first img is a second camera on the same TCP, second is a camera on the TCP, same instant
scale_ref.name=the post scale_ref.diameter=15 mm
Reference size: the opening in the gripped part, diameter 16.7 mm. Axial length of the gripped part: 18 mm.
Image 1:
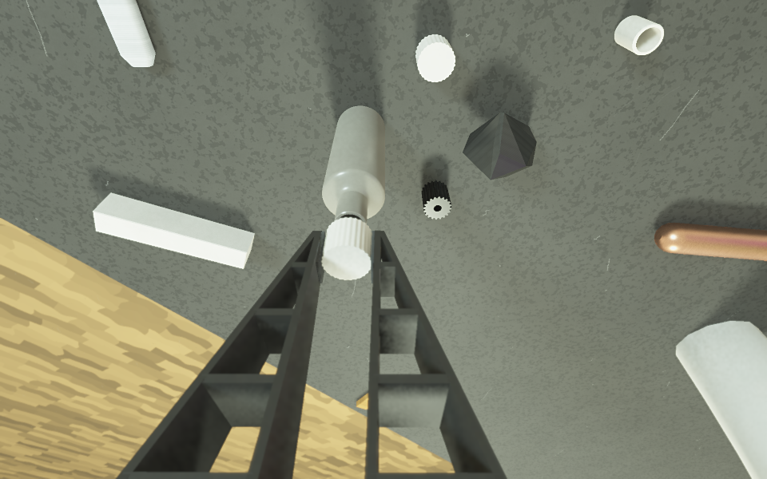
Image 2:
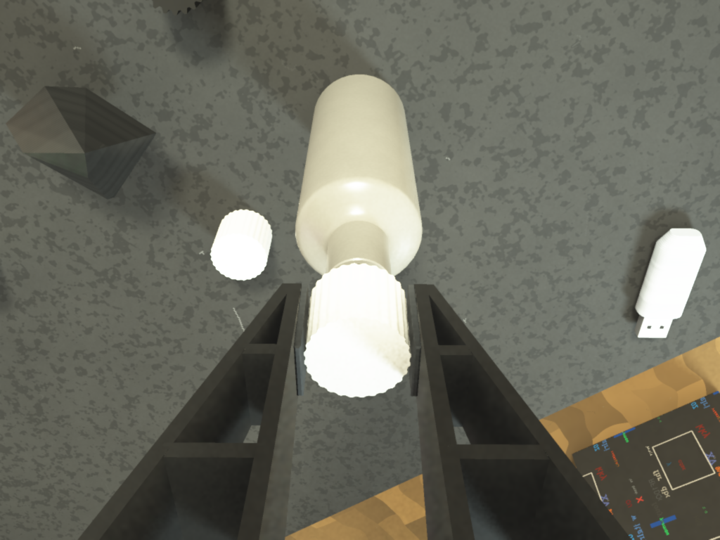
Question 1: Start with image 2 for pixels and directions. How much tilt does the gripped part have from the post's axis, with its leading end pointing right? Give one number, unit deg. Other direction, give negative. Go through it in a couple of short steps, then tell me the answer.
Leading end at [358, 303]
10 mm back along its center line: [357, 333]
If it were straight, that would be at [357, 333]
The difference has a component of 0.2 px left
At about 5.01 px/mm, that's 0.2 / 5.01 = 0.0 mm
Its rear end leans asin(0.0 / 10) = 0° that way
Answer: 0
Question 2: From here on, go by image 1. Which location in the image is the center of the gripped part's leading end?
[349, 235]
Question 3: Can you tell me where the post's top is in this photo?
[350, 224]
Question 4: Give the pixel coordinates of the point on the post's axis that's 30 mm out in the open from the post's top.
[345, 272]
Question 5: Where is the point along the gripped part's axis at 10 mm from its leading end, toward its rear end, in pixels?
[347, 250]
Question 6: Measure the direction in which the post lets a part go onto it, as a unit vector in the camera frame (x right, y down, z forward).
[0.00, -0.66, 0.75]
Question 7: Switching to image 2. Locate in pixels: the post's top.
[358, 287]
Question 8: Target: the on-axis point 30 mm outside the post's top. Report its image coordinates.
[357, 382]
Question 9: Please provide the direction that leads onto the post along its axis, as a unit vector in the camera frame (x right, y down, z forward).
[0.00, -0.56, 0.83]
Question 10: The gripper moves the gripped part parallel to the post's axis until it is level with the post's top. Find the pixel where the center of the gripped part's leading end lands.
[358, 284]
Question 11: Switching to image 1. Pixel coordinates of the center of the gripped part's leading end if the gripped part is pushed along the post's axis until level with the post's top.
[350, 225]
